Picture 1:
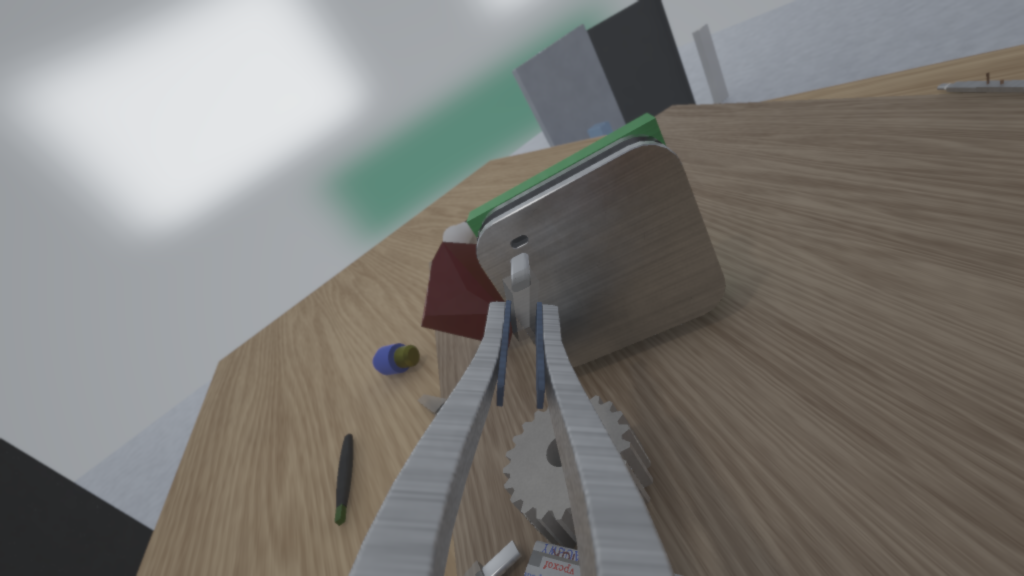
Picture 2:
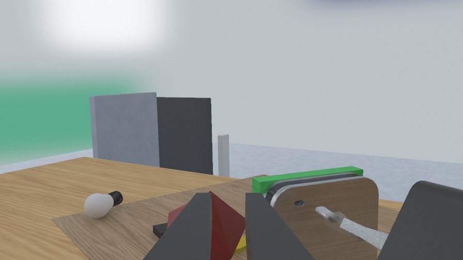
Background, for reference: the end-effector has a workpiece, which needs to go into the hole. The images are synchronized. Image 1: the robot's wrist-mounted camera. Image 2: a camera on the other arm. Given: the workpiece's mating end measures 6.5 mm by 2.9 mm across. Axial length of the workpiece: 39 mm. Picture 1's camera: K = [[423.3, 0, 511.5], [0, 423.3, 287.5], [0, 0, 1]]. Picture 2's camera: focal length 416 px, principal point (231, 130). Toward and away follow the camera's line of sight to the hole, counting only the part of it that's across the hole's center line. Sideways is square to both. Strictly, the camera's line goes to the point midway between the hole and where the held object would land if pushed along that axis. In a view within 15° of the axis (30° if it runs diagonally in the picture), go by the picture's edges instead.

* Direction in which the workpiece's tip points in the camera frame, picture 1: [-0.02, -0.58, 0.82]
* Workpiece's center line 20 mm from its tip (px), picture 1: (521, 292)
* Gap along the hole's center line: 21.1 mm
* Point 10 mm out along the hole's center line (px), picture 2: (307, 207)
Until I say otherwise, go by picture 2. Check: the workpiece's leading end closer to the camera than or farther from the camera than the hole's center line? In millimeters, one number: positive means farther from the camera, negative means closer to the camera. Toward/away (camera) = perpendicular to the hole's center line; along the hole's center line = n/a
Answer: 0.2
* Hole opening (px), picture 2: (299, 203)
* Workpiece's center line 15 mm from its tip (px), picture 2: (334, 219)
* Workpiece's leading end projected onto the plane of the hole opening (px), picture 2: (301, 199)
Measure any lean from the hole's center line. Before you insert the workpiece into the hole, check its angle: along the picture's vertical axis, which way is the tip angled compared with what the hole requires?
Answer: Up
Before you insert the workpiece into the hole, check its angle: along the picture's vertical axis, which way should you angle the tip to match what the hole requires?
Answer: Down
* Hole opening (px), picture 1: (519, 241)
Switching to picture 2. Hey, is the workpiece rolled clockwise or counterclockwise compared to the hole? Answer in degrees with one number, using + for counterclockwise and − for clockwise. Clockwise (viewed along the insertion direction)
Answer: -1
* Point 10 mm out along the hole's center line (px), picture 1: (519, 252)
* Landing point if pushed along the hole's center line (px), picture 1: (520, 234)
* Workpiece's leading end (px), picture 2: (319, 208)
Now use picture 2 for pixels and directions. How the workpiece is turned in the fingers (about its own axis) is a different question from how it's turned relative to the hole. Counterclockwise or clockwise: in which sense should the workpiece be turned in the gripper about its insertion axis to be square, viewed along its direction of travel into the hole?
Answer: Clockwise
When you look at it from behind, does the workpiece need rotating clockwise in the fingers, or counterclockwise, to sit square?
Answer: clockwise
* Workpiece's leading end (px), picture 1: (519, 258)
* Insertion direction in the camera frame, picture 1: [0.03, -0.50, 0.87]
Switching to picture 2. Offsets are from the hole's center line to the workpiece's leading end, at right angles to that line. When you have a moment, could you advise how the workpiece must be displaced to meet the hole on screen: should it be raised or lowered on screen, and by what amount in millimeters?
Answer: Lowered, 3.1 mm
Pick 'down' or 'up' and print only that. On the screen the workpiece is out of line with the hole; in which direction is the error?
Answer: up
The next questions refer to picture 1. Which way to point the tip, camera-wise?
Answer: Away from the camera.
